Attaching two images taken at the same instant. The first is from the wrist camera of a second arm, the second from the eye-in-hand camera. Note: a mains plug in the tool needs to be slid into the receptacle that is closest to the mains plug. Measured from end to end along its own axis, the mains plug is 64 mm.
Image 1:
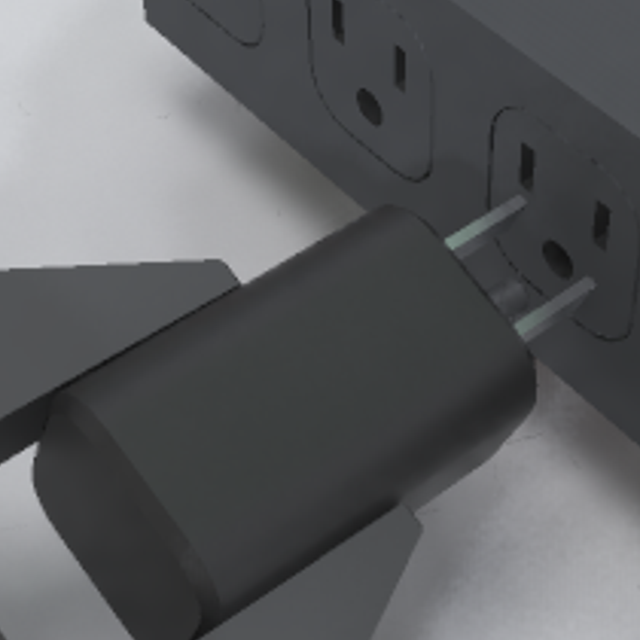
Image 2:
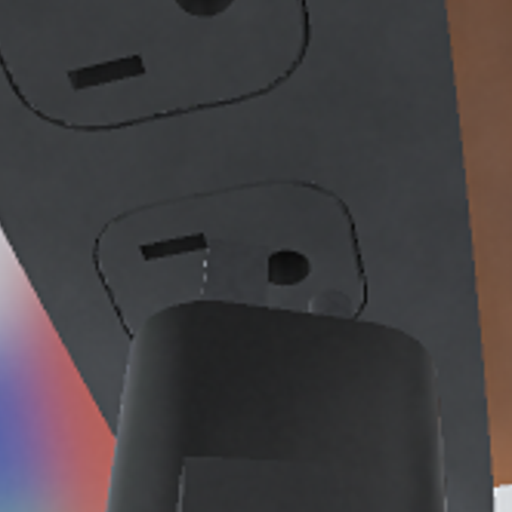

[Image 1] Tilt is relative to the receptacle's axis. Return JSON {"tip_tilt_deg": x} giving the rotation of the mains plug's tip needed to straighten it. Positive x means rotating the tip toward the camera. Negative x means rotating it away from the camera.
{"tip_tilt_deg": 5}
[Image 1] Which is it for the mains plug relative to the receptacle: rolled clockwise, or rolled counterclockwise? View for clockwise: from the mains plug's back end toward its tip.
clockwise
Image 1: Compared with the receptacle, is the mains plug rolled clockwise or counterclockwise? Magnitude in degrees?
21° clockwise
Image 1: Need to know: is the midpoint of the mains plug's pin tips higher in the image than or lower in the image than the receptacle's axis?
lower
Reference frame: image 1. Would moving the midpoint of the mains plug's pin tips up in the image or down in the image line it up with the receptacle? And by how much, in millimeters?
2.8 mm up
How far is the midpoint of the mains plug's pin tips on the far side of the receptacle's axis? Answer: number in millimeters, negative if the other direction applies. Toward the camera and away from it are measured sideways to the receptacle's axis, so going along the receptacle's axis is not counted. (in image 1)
3.9
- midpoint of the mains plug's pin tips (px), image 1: (534, 270)
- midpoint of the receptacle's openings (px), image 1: (560, 226)
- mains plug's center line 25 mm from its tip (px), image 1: (383, 368)
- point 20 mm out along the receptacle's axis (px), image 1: (435, 306)
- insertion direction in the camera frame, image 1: [0.78, -0.47, 0.41]
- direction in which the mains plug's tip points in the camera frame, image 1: [0.75, -0.44, 0.49]
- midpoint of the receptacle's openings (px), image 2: (233, 277)
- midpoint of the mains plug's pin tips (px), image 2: (277, 294)
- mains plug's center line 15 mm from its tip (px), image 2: (272, 397)
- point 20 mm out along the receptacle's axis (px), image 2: (238, 416)
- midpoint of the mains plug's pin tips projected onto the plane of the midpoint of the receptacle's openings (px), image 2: (275, 268)
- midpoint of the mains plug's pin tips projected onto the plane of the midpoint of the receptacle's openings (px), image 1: (559, 254)
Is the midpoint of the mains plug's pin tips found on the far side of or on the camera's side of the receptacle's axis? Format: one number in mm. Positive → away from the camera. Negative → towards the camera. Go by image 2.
-1.1
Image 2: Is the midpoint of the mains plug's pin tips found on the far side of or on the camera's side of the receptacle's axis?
camera's side
